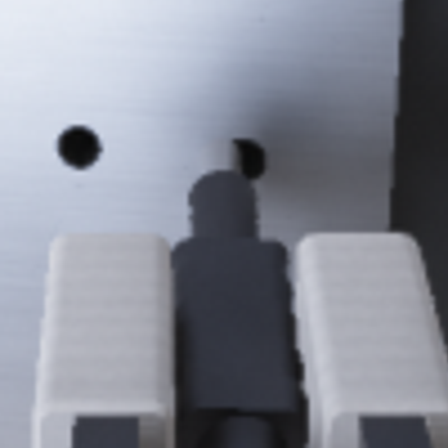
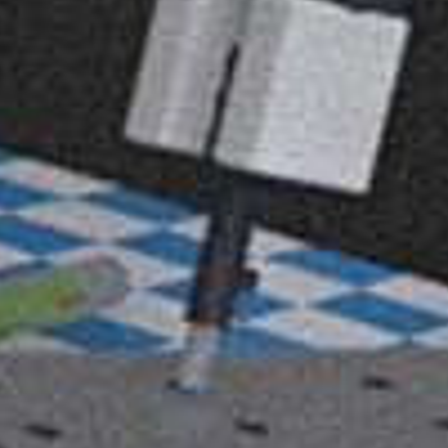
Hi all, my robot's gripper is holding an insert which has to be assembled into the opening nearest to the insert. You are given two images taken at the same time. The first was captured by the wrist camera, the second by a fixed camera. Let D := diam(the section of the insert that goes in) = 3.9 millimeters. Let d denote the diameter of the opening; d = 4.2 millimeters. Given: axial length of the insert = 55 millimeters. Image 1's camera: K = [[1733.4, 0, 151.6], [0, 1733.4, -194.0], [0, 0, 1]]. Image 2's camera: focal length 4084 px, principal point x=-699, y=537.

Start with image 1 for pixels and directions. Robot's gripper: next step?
Tilt the insert's tail end 9° left and 8° toward the camera, pivoting on its tip. Shift the insert 2.4 mm right. Then slide it straight in.

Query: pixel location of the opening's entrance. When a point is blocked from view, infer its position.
x=243, y=160

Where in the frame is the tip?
x=219, y=155

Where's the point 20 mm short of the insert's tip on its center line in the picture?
x=227, y=271

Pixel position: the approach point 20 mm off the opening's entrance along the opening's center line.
x=225, y=240

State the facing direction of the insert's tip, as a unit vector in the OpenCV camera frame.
[0.00, -0.30, 0.95]

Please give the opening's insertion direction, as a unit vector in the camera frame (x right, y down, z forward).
[0.13, -0.14, 0.98]

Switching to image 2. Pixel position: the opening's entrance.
x=182, y=385

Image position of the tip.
x=189, y=387

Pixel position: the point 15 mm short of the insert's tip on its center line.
x=218, y=274

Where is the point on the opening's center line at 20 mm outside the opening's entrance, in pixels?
x=211, y=238

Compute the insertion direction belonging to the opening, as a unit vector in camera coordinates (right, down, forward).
[-0.11, 0.93, 0.35]

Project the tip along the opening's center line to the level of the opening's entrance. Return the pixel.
x=189, y=391

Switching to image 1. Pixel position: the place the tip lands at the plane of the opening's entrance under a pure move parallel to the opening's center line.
x=219, y=154
